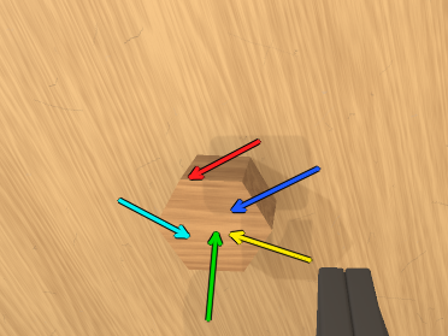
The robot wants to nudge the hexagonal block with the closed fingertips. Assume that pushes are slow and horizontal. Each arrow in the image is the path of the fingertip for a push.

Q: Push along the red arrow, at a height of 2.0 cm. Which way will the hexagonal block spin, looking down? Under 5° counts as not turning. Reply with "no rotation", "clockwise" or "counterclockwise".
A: counterclockwise
